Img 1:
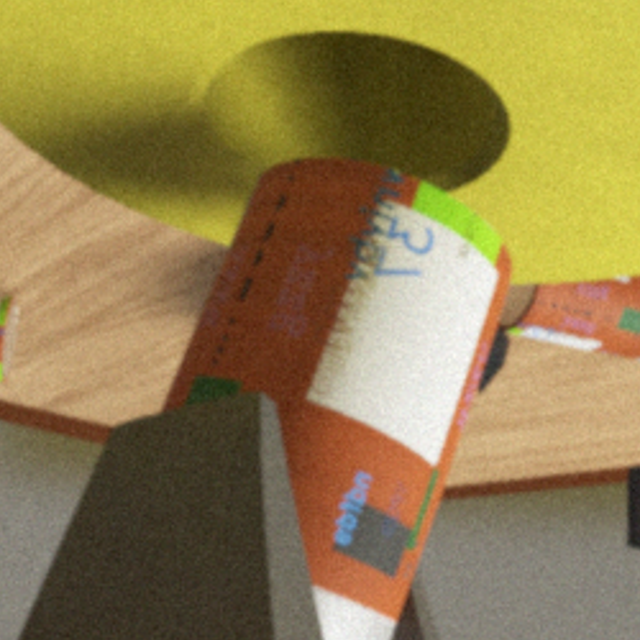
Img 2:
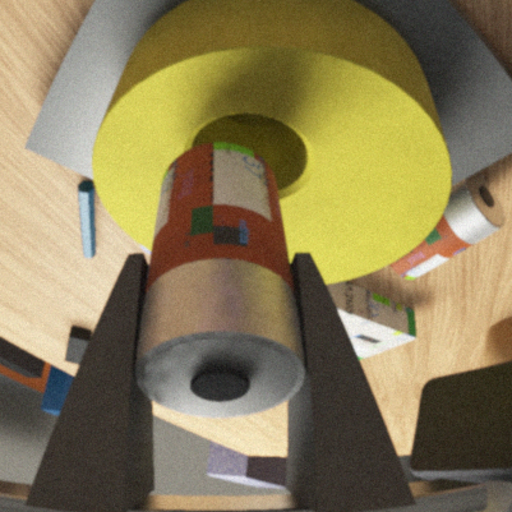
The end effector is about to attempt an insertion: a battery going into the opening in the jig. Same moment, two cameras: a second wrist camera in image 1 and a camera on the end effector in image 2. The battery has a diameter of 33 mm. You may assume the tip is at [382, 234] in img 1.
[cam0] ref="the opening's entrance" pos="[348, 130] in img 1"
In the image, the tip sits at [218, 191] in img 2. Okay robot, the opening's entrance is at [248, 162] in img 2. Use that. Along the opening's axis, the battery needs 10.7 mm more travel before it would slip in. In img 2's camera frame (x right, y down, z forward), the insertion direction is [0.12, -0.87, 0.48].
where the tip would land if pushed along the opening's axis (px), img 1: [385, 159]

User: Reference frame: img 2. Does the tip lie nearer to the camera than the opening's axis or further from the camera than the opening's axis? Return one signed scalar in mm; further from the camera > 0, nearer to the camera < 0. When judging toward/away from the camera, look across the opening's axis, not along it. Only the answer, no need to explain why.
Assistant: +2.2
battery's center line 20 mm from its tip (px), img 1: [327, 381]
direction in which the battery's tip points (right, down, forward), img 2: [0.01, -0.72, 0.69]

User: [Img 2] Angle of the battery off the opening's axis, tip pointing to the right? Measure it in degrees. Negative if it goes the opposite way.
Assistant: -5.5

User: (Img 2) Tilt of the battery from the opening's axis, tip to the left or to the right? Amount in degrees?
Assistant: left, 5.5 degrees
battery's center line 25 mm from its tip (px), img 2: [219, 252]
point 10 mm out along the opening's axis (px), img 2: [246, 188]

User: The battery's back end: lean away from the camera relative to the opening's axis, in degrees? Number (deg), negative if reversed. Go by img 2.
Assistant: -14.8

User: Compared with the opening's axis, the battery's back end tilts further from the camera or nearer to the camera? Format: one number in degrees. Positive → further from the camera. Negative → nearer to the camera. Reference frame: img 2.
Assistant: -14.8
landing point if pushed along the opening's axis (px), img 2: [222, 164]

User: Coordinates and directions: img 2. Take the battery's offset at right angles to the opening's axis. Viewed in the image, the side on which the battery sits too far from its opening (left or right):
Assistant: Left

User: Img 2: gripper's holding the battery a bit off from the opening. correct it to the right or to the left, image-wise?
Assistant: to the right

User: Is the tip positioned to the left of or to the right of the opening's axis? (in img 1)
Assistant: right

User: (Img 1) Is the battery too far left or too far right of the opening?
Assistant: right
